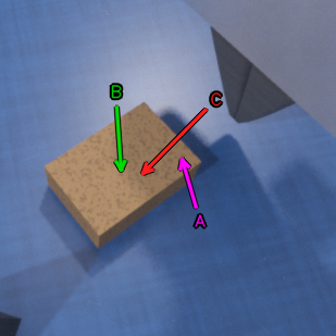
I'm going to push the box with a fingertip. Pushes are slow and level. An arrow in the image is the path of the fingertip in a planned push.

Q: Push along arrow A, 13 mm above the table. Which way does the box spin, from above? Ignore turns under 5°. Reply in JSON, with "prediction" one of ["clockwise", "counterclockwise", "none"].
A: {"prediction": "counterclockwise"}
